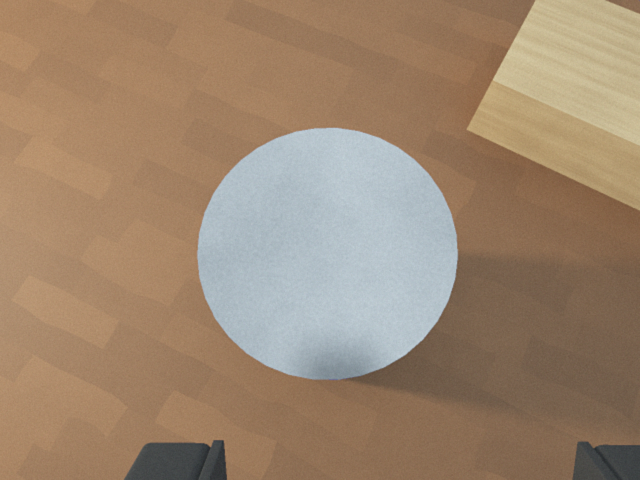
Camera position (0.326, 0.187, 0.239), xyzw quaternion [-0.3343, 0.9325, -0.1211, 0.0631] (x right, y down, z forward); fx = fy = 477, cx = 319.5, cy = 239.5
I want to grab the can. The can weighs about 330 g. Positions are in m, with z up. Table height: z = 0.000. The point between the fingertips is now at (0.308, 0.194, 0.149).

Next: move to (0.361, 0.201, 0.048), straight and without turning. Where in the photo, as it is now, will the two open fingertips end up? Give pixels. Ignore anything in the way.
(173, 342) and (321, 342)

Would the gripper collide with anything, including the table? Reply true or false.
true
